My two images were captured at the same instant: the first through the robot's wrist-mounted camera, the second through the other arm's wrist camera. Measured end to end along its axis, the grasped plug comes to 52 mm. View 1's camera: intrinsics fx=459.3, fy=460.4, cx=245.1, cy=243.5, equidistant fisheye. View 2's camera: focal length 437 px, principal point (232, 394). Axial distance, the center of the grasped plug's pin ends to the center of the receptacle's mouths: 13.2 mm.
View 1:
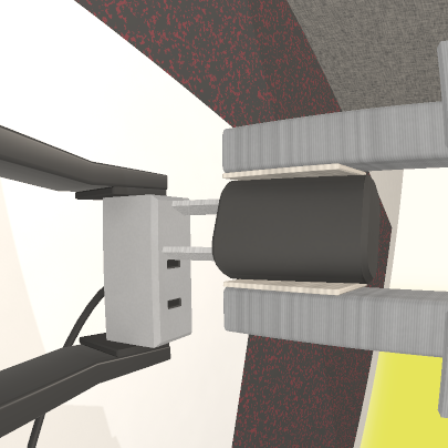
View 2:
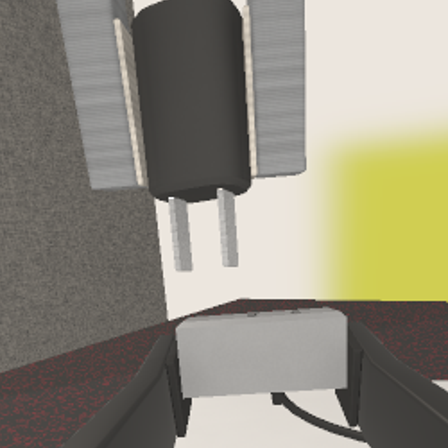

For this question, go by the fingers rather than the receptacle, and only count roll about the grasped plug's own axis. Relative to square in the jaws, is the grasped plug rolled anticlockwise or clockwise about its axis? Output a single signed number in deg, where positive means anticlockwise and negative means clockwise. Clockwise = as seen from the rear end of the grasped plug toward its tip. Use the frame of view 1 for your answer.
-21.4
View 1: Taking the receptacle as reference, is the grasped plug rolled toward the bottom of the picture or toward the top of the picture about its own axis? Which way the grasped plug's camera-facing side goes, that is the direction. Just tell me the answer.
Up
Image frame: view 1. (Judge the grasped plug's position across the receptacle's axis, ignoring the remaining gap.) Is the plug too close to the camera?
Yes.
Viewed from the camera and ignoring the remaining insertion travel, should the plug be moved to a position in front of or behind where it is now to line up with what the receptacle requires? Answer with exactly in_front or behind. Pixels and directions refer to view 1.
behind
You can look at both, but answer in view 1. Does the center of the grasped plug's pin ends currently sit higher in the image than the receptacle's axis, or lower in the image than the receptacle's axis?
Higher
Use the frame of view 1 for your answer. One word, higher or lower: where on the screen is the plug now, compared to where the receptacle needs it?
higher
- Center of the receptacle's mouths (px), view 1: (174, 283)
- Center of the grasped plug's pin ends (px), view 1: (172, 230)
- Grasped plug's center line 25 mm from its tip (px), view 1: (259, 229)
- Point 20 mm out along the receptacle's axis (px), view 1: (230, 286)
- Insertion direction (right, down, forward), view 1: [-0.90, -0.01, 0.43]
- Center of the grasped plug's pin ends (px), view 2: (207, 269)
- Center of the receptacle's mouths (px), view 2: (273, 313)
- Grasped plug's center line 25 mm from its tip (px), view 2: (197, 156)
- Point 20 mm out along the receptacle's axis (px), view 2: (270, 241)
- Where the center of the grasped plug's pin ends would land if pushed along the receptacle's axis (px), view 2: (211, 323)
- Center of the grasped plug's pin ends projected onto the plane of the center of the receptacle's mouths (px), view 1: (133, 230)
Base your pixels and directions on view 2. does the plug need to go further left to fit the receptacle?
no
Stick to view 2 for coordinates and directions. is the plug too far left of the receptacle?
yes
